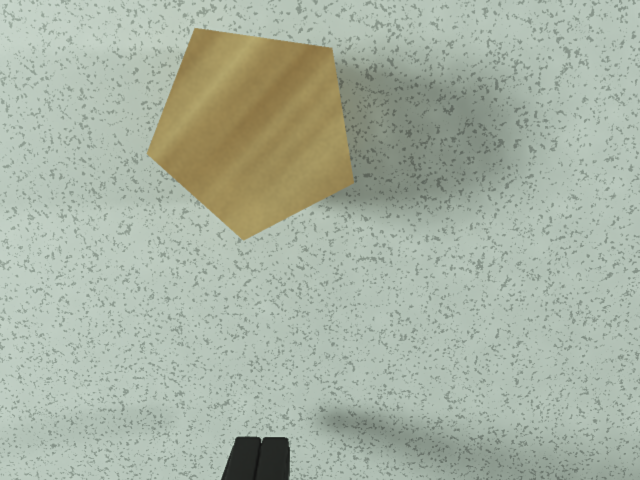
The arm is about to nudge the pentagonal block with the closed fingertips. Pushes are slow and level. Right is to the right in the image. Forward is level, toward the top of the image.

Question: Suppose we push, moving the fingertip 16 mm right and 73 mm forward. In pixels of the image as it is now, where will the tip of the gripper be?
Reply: (333, 136)

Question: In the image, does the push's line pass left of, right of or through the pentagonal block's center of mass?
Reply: Right of it

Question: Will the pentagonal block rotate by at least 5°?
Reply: Yes.

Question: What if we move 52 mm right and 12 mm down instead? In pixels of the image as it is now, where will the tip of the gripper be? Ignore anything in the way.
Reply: (468, 419)
